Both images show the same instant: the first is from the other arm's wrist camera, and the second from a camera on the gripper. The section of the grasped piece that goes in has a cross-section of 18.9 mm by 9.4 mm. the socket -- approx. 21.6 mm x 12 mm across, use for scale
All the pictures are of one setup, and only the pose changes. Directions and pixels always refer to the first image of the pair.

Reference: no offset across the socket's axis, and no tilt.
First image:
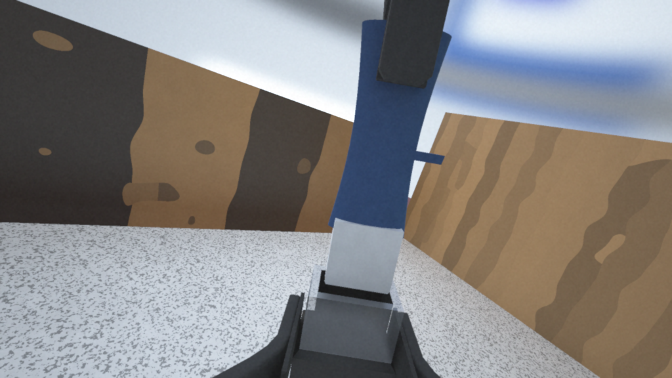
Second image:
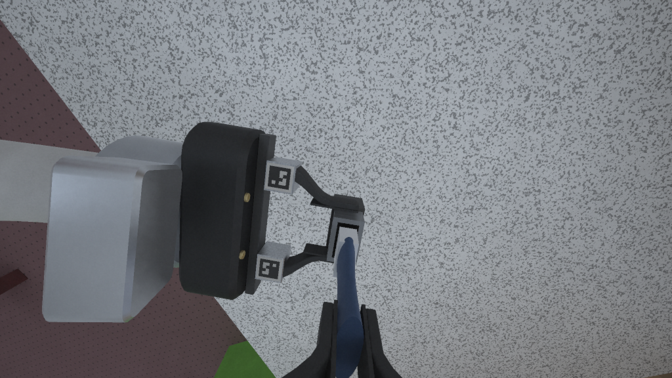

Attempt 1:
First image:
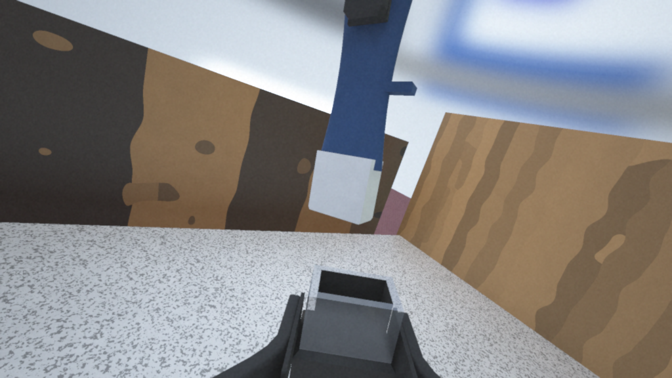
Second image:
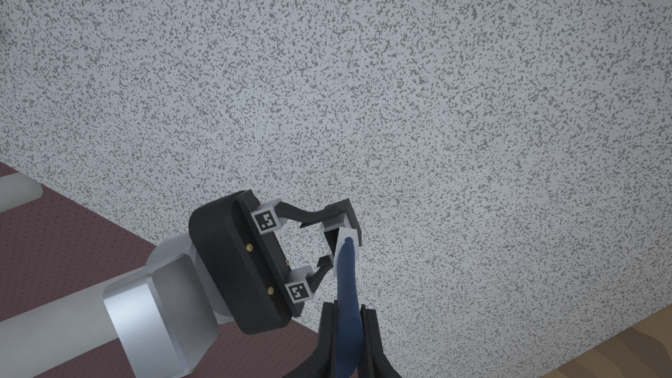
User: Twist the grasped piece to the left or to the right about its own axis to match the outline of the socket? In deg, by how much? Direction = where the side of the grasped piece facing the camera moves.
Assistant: 30° right

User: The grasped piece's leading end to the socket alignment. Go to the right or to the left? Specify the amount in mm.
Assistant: 8.8 mm right

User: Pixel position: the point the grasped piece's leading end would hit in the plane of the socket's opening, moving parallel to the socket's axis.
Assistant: [330, 266]

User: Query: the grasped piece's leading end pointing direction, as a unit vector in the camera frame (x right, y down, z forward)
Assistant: [-0.17, 0.98, 0.13]

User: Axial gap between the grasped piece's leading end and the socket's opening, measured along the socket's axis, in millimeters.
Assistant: 18.6 mm

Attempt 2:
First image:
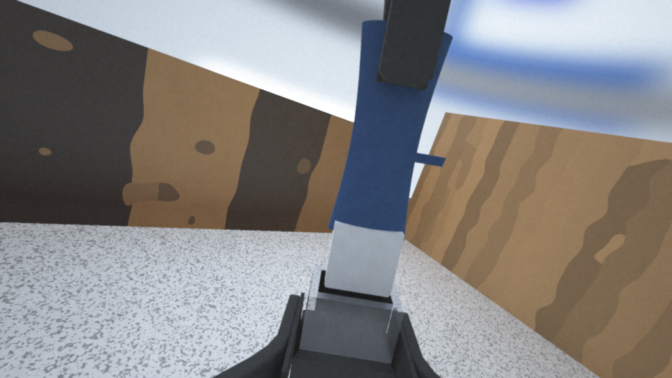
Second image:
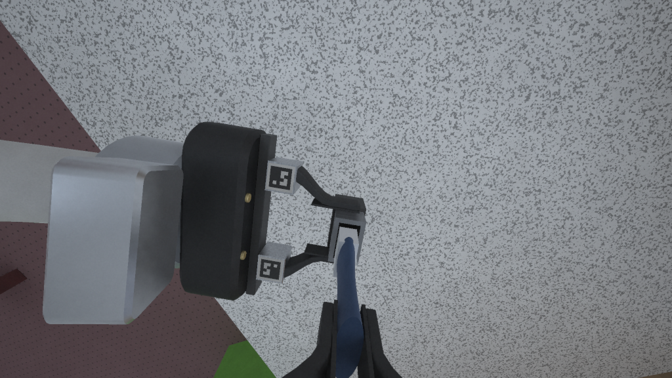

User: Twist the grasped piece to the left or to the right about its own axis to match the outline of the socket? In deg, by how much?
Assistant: 0°

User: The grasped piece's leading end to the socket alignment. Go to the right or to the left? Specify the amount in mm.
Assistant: 0.2 mm left

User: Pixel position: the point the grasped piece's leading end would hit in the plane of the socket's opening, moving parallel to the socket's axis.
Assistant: [355, 287]

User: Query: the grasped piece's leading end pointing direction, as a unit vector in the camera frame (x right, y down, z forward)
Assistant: [-0.16, 0.96, 0.21]

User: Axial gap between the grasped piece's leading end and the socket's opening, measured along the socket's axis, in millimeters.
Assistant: 1.4 mm

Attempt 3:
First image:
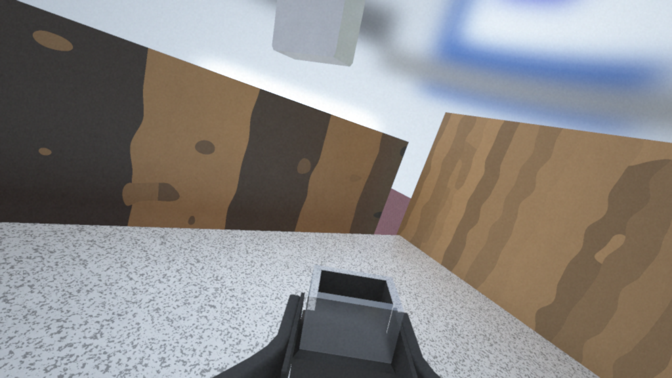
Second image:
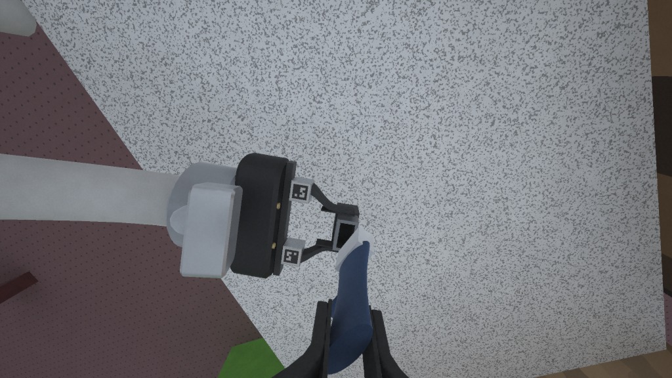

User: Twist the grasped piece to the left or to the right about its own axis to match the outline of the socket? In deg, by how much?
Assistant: 27° right

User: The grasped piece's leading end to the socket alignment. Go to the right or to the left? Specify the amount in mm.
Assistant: 22.4 mm right

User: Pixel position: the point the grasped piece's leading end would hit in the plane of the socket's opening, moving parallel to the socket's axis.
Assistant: [282, 272]

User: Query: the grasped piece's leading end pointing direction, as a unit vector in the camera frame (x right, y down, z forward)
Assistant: [-0.20, 0.93, 0.29]

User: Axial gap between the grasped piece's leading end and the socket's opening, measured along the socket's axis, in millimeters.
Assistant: 61.4 mm

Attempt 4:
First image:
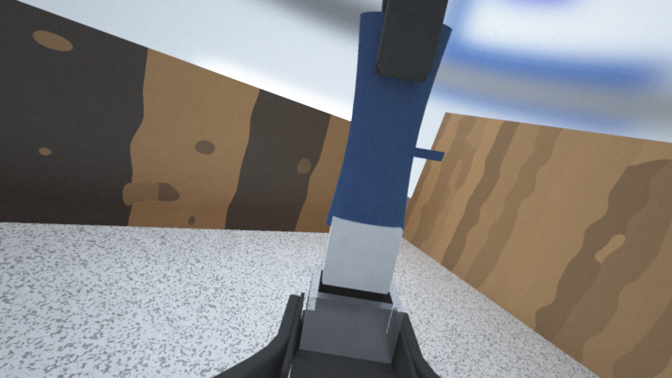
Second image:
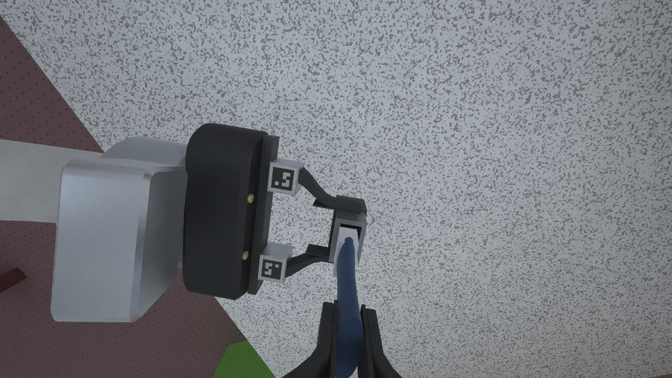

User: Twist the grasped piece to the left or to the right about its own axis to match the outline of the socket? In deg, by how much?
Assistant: 0°

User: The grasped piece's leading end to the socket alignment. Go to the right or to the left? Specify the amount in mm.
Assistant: 0.5 mm right

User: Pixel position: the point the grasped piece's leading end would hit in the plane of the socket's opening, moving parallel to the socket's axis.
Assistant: [352, 288]

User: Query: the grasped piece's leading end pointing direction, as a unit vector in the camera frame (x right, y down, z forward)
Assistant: [-0.16, 0.96, 0.21]

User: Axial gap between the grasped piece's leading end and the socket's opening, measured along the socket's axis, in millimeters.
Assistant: 2.8 mm

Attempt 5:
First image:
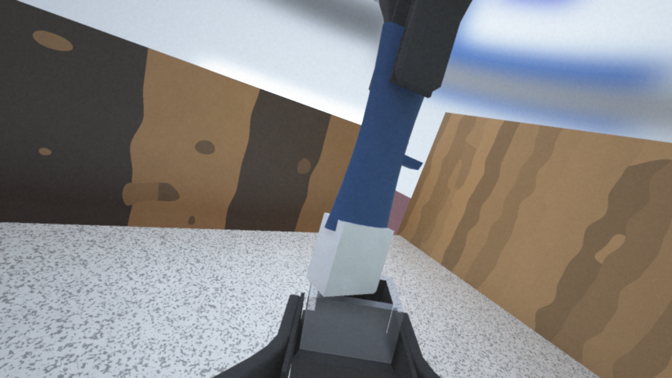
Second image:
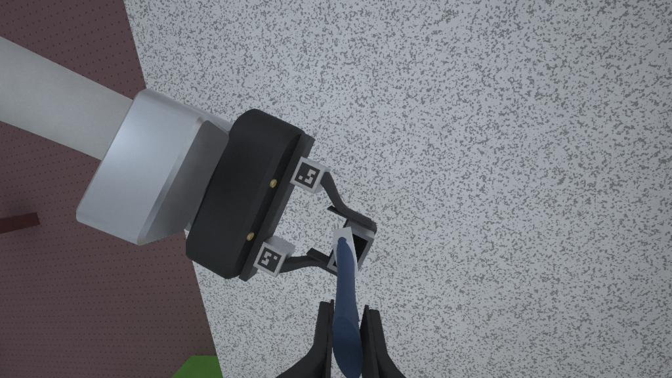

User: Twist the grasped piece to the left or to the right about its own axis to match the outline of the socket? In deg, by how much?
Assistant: 35° left

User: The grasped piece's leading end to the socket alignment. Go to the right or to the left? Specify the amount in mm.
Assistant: 3.8 mm right

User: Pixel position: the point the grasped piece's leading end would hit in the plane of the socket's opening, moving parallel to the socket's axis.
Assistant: [339, 293]

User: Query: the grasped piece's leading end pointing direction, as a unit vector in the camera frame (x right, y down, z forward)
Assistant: [-0.28, 0.96, 0.04]

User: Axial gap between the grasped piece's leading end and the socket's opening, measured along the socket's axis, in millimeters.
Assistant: 2.2 mm
